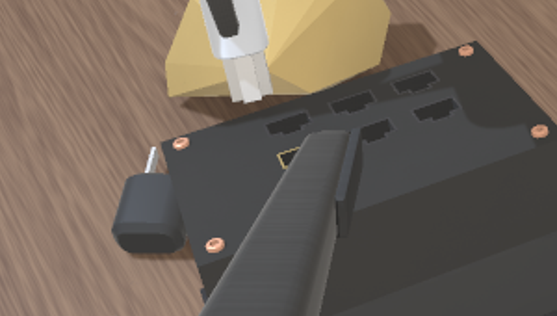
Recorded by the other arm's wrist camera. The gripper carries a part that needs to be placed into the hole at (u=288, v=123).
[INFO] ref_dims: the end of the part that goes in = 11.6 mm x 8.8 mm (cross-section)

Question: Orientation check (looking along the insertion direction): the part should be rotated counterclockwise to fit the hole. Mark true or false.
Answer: True

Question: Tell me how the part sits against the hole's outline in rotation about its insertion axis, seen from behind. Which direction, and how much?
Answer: Clockwise, 9 degrees

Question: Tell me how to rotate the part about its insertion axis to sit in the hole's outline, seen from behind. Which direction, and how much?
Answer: Counterclockwise, 9 degrees

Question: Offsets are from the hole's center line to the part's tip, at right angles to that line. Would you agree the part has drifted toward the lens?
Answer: No

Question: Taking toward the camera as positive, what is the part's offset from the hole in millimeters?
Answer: -12 mm

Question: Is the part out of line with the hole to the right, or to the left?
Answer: left

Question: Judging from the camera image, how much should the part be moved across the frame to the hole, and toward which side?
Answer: 7 mm toward the right
